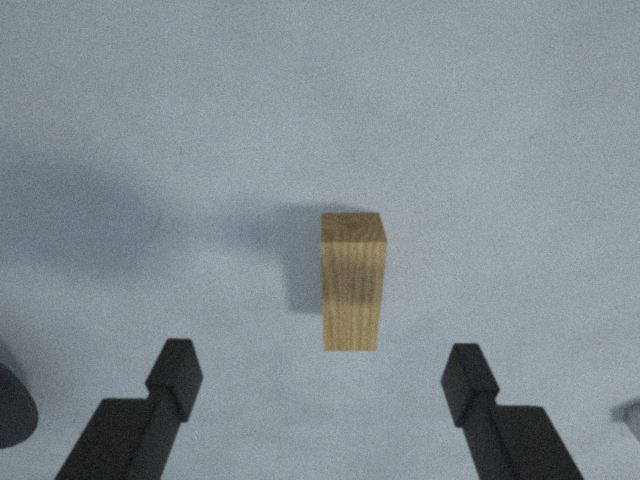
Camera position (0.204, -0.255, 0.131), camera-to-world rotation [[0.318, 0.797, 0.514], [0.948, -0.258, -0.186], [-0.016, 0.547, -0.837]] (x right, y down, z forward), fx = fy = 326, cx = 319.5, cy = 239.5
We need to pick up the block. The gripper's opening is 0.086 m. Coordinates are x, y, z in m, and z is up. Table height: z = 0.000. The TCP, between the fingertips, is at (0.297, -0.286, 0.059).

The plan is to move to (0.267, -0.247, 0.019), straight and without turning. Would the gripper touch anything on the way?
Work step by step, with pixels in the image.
Path of the gripper's tip: (321, 360) to (395, 205)
Height above the table: 0.059 m to 0.019 m
Nothing is in the way.
Answer: No
